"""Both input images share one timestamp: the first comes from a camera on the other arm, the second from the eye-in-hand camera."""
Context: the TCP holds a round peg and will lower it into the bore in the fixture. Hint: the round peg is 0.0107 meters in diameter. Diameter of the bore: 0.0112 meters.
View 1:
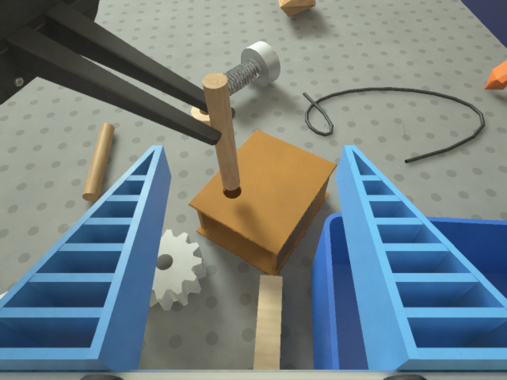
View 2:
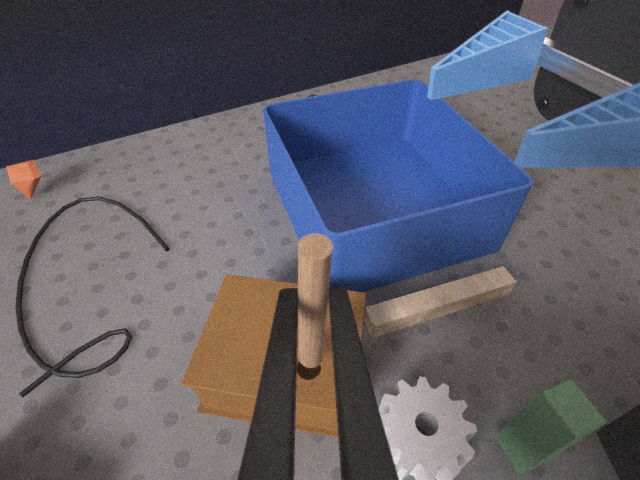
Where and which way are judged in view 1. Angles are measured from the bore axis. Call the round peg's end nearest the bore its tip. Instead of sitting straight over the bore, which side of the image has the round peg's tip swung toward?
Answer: Right
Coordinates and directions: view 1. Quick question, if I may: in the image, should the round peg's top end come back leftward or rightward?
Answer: It should come back 2° rightward.
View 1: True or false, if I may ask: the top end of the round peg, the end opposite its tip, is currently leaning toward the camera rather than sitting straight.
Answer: True
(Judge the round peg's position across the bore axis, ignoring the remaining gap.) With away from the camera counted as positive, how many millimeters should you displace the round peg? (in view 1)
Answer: 1 mm
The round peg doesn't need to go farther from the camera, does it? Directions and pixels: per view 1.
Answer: Yes, it does.
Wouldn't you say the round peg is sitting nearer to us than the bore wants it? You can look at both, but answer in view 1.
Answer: Yes
